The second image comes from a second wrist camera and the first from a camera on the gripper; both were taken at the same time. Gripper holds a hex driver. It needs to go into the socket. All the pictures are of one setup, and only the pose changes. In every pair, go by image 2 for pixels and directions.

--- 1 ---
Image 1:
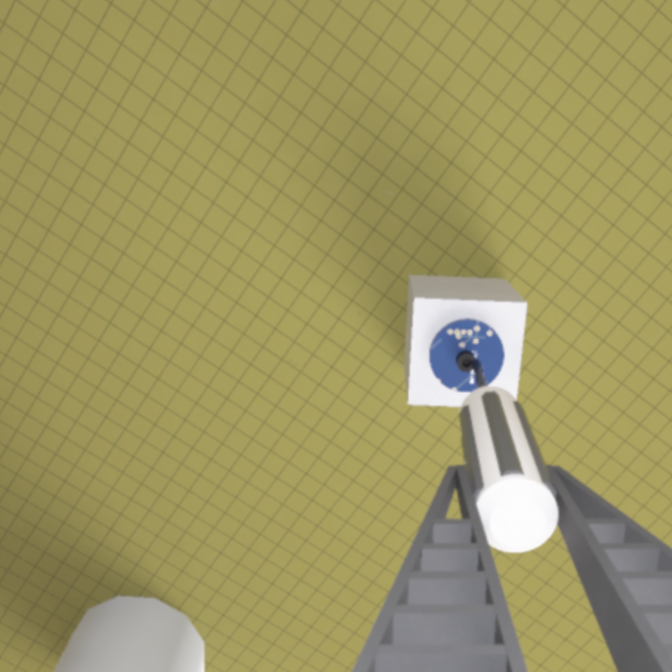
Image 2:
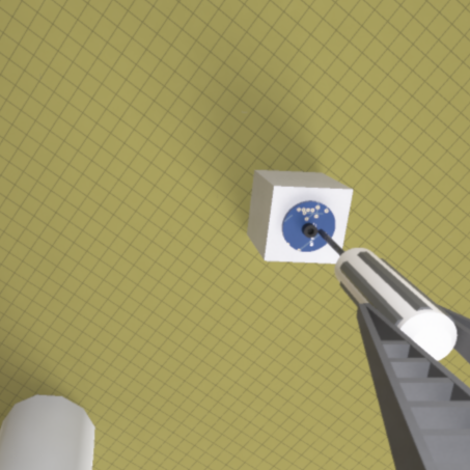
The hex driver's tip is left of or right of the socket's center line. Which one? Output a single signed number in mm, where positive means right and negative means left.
2.4
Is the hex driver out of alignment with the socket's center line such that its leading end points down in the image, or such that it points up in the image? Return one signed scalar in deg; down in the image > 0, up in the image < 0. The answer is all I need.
0

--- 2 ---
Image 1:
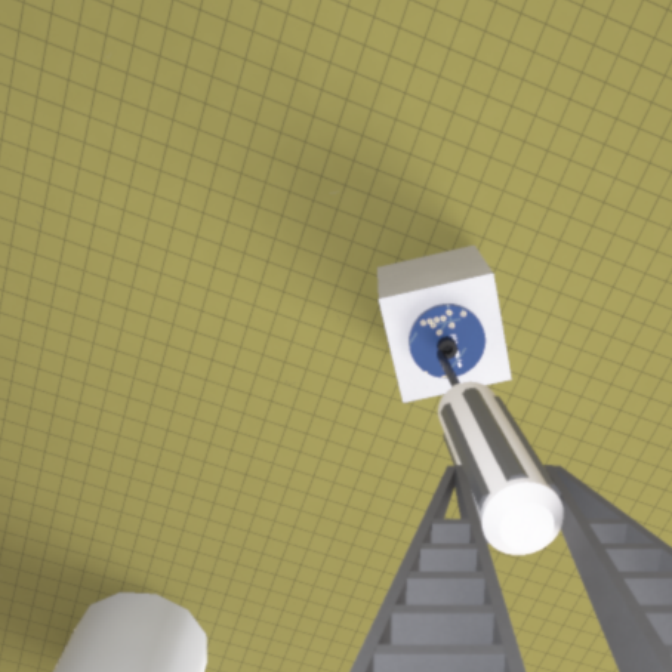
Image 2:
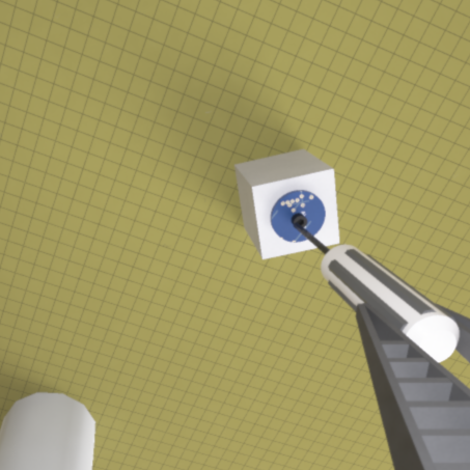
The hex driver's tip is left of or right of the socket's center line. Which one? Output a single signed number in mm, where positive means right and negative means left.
-2.8
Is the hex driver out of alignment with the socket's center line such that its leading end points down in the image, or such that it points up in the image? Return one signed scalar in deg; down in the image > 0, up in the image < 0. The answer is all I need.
2

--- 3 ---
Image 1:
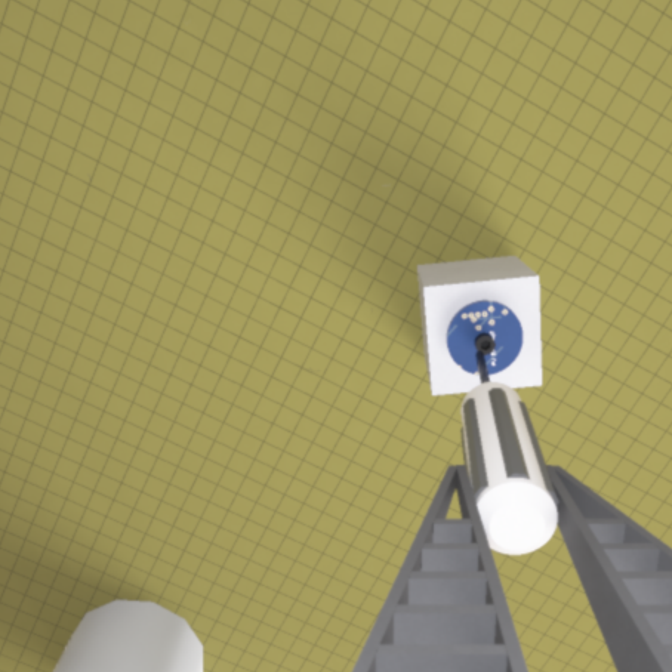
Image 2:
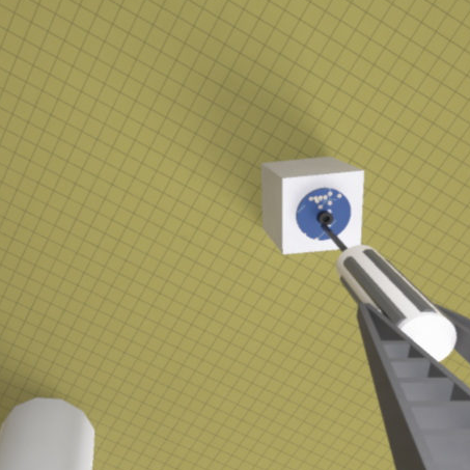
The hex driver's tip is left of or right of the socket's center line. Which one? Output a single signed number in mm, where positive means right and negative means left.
-2.5
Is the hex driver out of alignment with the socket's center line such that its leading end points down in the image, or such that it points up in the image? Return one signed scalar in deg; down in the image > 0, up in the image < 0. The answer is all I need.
-2

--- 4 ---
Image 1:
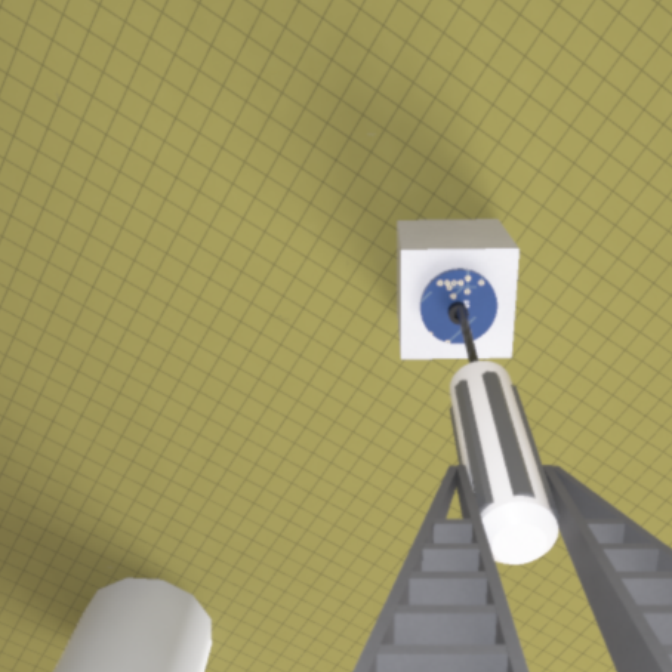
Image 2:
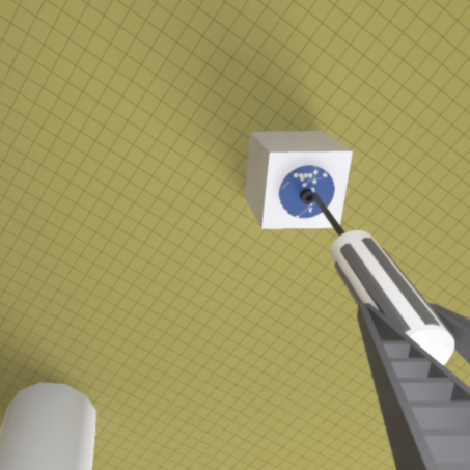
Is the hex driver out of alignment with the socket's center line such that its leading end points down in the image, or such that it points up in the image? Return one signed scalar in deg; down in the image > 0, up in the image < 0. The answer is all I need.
-6
